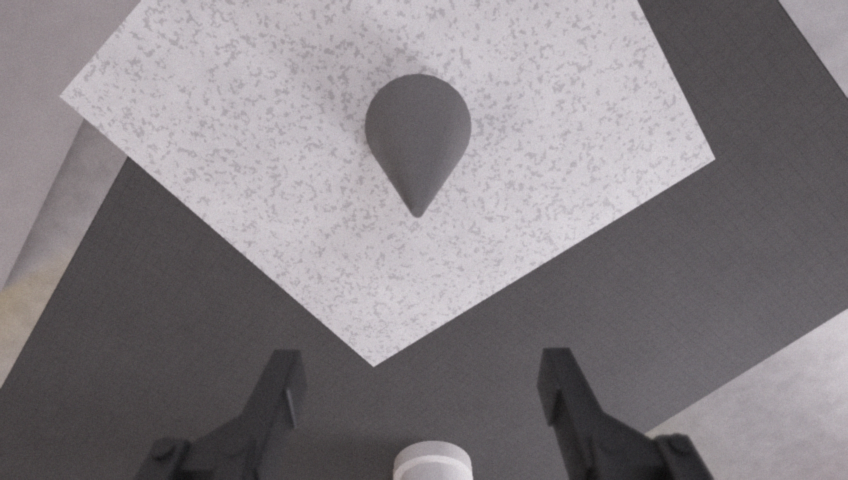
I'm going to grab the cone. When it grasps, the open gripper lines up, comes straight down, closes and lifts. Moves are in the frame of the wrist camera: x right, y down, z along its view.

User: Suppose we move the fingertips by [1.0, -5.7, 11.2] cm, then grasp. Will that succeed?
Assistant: Yes

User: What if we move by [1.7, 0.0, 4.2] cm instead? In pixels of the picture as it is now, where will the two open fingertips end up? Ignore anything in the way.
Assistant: [380, 337] and [557, 336]

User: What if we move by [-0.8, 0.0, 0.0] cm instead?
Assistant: [275, 369] and [510, 367]
